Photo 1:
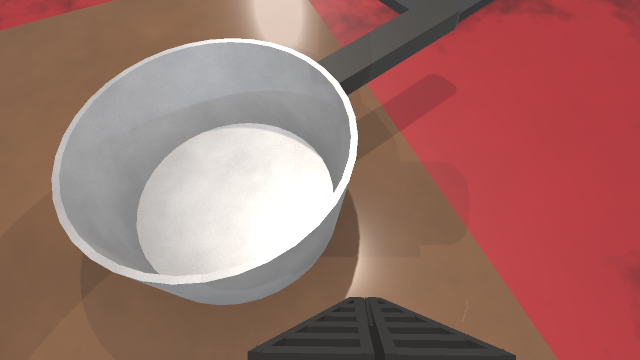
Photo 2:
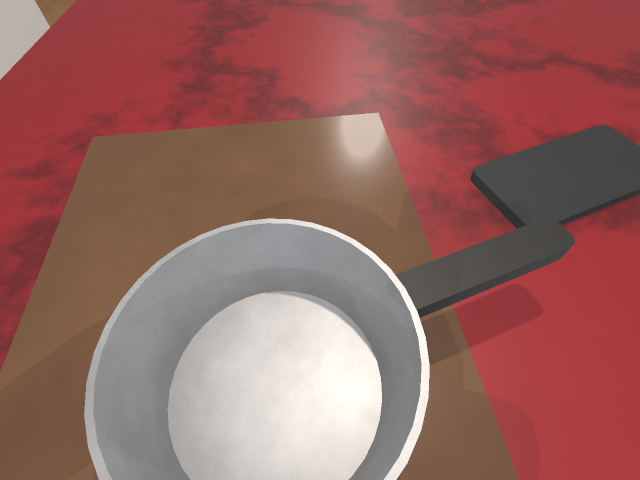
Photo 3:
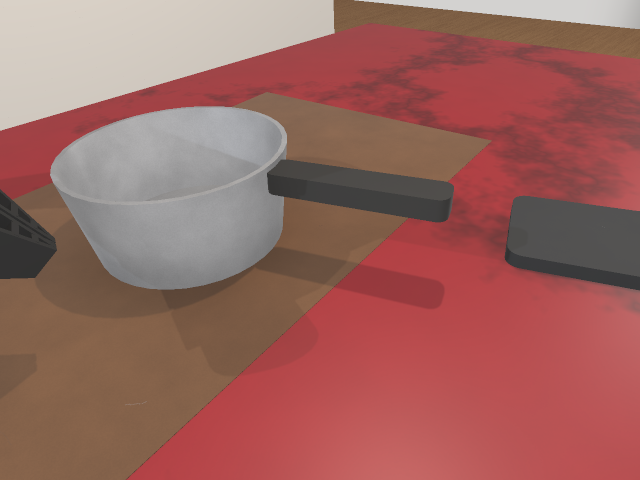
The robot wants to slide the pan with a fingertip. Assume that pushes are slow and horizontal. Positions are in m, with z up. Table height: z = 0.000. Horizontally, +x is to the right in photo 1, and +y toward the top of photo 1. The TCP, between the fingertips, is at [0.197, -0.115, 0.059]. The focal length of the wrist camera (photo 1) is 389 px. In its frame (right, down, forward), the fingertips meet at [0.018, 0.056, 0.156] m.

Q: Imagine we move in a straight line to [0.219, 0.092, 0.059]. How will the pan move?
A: It slides, and turns counterclockwise by about 15° (seen from above).
